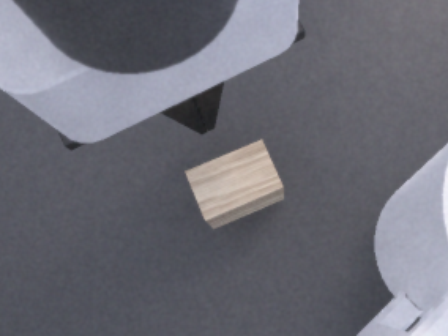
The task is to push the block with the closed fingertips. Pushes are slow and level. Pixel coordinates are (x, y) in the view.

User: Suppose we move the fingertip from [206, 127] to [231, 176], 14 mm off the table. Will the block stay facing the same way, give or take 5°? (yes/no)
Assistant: yes
